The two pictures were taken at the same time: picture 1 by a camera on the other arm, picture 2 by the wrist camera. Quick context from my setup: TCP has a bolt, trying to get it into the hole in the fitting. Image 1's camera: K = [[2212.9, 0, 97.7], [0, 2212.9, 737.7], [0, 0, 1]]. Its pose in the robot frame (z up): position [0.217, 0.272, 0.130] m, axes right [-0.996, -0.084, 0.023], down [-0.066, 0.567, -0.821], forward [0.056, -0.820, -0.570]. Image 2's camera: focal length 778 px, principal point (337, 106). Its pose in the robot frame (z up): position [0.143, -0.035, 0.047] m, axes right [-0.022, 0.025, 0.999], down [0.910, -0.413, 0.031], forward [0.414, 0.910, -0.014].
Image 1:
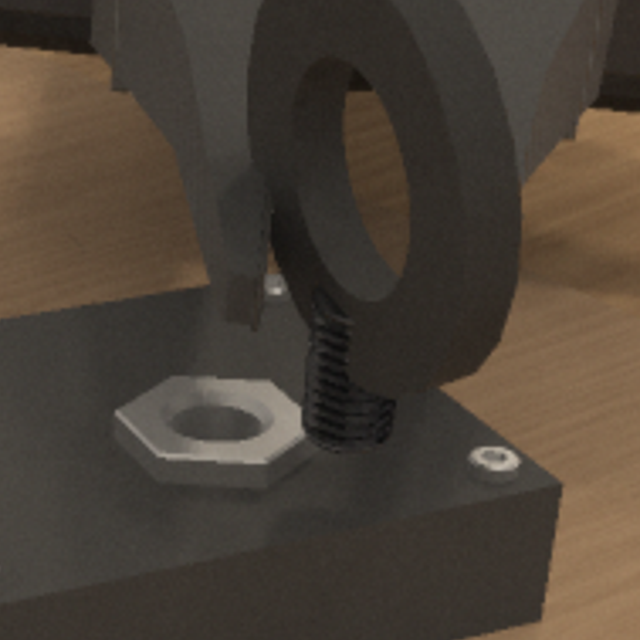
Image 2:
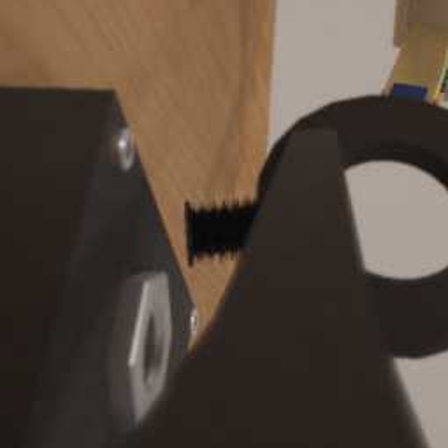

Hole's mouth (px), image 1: (217, 416)
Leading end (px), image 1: (346, 426)
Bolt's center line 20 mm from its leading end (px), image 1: (364, 269)
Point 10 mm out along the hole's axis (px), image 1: (222, 332)
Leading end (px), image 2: (186, 234)
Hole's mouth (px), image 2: (154, 347)
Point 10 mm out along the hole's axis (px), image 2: (224, 349)
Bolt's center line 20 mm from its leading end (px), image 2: (322, 221)
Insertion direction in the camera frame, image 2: [-1.00, -0.03, 0.01]
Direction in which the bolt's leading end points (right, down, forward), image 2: [-0.98, 0.06, -0.18]
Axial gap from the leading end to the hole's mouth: 4 mm
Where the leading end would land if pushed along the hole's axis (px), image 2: (160, 233)
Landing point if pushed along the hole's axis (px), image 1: (343, 457)
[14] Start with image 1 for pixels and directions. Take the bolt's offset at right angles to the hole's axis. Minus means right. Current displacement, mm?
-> -14 mm
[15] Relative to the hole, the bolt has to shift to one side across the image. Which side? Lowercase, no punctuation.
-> left
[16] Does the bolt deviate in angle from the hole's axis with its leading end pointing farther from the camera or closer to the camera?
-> Farther
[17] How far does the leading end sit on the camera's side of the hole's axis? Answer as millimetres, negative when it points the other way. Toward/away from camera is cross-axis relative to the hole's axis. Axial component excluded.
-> 8
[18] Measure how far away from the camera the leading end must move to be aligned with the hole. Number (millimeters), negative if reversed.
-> 8
